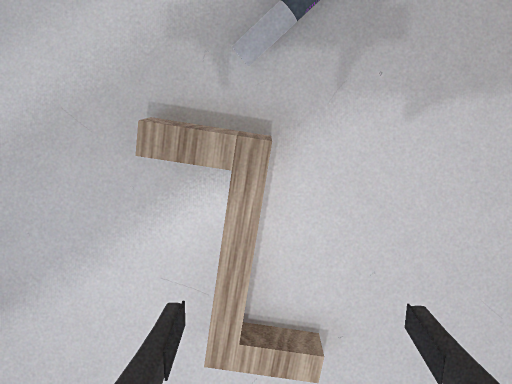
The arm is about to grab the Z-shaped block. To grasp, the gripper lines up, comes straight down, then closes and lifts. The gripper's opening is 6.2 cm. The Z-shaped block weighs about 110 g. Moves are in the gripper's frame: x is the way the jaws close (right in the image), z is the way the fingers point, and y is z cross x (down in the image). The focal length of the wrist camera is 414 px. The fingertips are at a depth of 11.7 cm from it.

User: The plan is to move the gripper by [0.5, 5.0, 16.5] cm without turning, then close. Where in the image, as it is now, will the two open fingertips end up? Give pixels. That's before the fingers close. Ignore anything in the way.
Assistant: [237, 253] and [326, 254]

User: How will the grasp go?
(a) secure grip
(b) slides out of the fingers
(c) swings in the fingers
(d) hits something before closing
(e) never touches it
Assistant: d

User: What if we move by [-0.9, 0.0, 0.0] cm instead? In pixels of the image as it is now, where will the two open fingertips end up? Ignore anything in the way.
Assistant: [154, 312] and [374, 315]

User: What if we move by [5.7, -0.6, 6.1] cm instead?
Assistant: [345, 226] and [494, 227]

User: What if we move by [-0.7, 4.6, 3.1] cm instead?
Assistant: [184, 377] and [347, 380]
